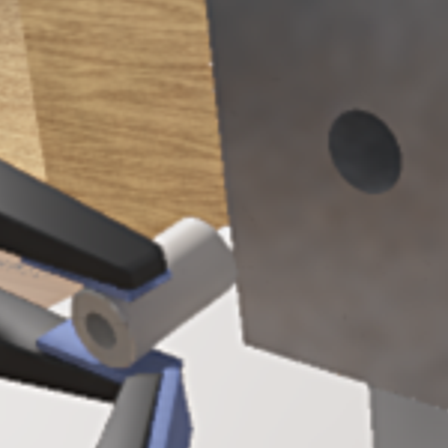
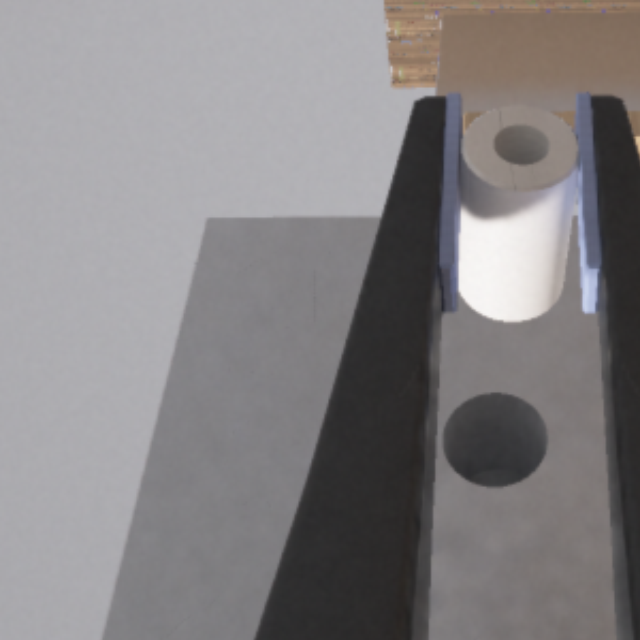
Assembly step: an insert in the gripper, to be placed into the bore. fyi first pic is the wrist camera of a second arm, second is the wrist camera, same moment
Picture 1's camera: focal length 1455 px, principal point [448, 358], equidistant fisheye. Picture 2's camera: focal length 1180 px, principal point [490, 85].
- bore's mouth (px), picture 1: [364, 152]
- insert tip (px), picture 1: [204, 256]
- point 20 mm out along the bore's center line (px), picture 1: [295, 193]
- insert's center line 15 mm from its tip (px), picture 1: [140, 302]
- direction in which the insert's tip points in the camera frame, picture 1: [0.54, -0.50, 0.68]
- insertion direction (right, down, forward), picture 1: [0.54, -0.45, 0.71]
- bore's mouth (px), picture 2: [495, 438]
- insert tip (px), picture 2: [510, 277]
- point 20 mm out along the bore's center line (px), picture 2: [492, 362]
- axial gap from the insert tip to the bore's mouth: 41 mm
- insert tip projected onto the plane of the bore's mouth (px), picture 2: [512, 450]
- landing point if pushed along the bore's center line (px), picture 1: [356, 163]
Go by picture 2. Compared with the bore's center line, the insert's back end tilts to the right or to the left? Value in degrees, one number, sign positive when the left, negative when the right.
-4
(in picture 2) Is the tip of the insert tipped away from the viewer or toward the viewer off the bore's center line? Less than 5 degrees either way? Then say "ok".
ok
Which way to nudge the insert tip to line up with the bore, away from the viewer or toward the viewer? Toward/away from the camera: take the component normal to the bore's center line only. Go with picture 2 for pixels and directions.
away
